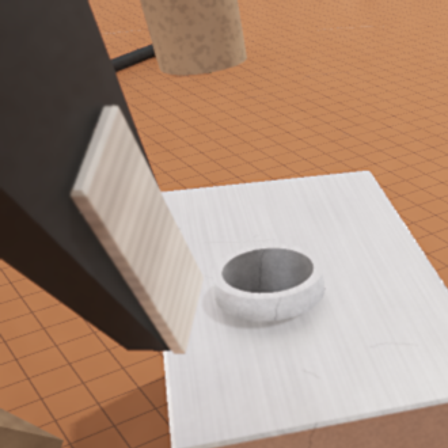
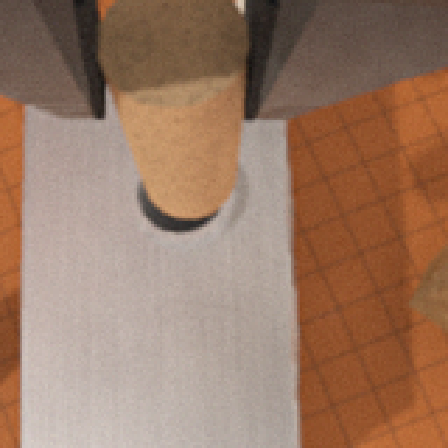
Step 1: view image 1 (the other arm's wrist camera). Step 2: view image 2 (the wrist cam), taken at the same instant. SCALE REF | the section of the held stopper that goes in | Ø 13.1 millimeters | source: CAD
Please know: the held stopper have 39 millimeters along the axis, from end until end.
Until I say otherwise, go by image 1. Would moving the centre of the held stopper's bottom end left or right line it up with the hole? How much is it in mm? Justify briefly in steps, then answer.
Tip at [203, 62], hole at [268, 269]
Gap along the axis ≈ 29.0 mm
Pushed straight in, it lands at [229, 248]
Its miss has a component of 36.2 px left
Scale that way ≈ 6.56 px/mm
Offset = 36.2 / 6.56 = 5.5 mm
=> Right, 5.5 mm

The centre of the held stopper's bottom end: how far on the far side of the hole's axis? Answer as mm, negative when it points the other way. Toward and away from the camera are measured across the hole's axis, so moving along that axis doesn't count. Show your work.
Image 1: tip at [203, 62], hole at [268, 269]
Image 2: tip at [189, 174], hole at [181, 191]
Let g be the gap along the axis, d the offset away from image 1's camera, and s the offset to the right in image 1
s ≈ -5.5 mm
In image 1 it looks 29.1 mm out along the axis: 0.87 g + 0.49 d + 0.01 s = 29.1
In image 2 it looks 1.7 mm out along the axis: 0.37 g - 0.85 d + 0.37 s = 1.7
Solving: g = 28.9 mm, d = 8.2 mm
=> 8.2

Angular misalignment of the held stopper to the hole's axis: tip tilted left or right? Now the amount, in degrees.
Right, 5 degrees

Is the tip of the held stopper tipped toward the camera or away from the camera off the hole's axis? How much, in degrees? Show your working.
If it were straight, the held stopper would be seen about 75° from end-on
It's seen about 77° from end-on
Its tail end leans 77 - 75 = 2° away from the camera, so its tip points toward the camera
=> Toward, 2 degrees
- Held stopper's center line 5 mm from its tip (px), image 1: [195, 24]
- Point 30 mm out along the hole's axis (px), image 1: [247, 70]
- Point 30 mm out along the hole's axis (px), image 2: [149, 114]
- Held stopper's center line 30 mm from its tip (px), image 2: [177, 80]
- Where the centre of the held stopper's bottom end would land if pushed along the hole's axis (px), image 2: [213, 240]

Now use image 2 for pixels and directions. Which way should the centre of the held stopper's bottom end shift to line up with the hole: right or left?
Left

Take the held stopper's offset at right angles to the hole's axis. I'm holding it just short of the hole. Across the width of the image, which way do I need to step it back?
To the left.
